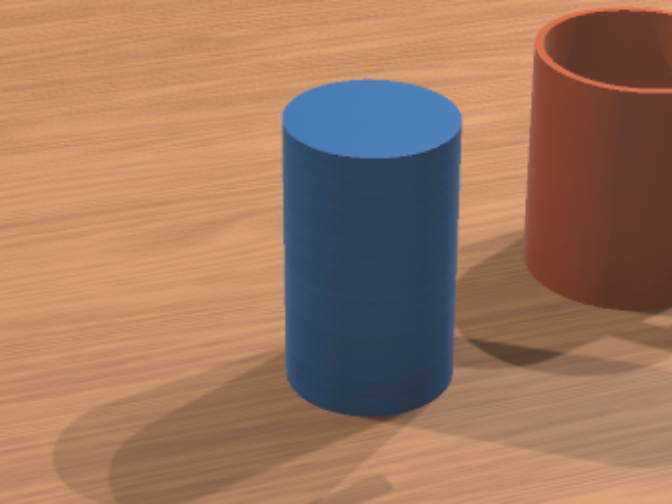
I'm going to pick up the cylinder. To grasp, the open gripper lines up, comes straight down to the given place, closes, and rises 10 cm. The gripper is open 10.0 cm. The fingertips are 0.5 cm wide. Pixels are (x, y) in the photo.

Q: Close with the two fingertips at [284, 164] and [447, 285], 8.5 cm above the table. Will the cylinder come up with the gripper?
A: No.
